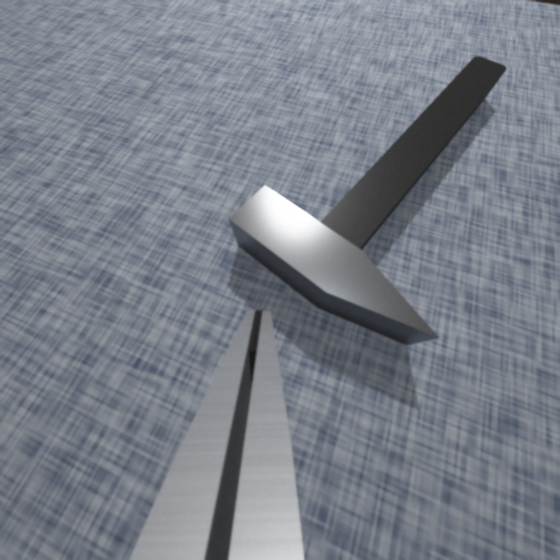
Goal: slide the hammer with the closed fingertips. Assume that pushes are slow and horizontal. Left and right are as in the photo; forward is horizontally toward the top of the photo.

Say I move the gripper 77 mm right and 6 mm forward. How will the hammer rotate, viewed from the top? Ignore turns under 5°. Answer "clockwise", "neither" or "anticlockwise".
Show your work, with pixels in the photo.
The push goes from [260, 325] to [422, 313].
In the photo, it goes mostly right.
The center of mass is at [325, 245].
The push's line passes below the center of mass.
Pushing right, below the center of mass, turns it counterclockwise.
Answer: anticlockwise

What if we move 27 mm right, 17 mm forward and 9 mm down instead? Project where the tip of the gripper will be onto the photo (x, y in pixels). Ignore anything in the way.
[313, 297]

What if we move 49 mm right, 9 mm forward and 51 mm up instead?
[422, 256]
